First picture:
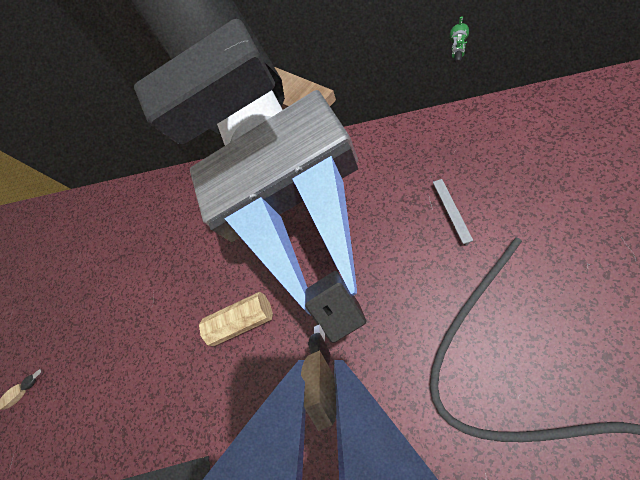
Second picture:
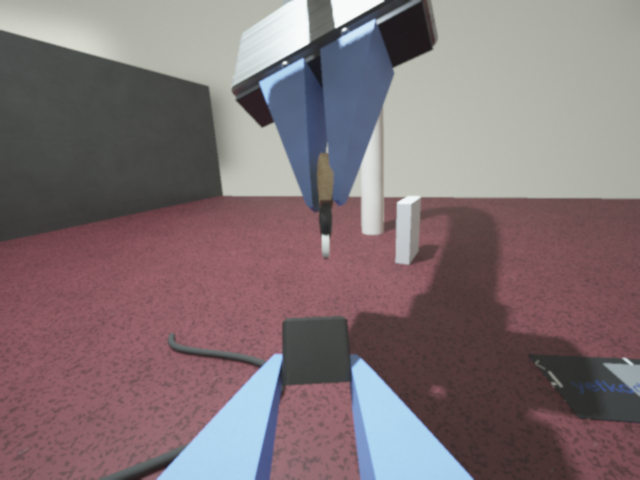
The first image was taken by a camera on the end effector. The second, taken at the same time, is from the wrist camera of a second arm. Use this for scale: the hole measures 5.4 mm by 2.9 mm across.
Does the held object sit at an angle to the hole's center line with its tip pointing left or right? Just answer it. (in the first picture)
Right

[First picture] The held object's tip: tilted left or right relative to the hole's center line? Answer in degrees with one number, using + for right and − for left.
3

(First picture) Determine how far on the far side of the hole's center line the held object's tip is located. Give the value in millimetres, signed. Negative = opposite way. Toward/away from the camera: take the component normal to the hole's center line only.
-3.1

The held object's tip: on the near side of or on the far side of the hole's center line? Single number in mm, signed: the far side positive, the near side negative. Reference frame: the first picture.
-3.1

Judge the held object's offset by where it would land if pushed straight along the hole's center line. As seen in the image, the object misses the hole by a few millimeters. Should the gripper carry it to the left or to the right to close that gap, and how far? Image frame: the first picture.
To the right, 4.7 mm

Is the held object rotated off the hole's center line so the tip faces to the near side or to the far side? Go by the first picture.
Near side

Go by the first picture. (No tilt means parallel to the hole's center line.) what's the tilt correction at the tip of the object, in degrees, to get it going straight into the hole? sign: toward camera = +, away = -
-2°

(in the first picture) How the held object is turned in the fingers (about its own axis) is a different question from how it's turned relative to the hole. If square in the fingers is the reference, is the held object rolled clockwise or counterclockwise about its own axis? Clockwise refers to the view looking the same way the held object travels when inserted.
Counterclockwise

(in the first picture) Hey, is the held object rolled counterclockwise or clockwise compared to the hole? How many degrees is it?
Clockwise, 7°

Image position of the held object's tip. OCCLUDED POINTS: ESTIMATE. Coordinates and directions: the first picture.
(319, 327)

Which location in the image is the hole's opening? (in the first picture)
(327, 310)

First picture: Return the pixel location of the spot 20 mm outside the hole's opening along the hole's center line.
(330, 330)

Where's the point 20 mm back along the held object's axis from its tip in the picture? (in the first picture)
(319, 357)

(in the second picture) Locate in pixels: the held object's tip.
(325, 258)

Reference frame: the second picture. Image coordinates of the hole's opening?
(320, 320)

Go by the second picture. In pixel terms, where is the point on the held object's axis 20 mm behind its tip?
(325, 212)

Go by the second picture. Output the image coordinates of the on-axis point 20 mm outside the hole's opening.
(317, 267)

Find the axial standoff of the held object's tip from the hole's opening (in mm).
21.9 mm

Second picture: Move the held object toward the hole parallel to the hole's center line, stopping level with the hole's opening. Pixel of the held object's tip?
(329, 318)

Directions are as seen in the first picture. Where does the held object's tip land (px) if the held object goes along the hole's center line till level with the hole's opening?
(317, 306)
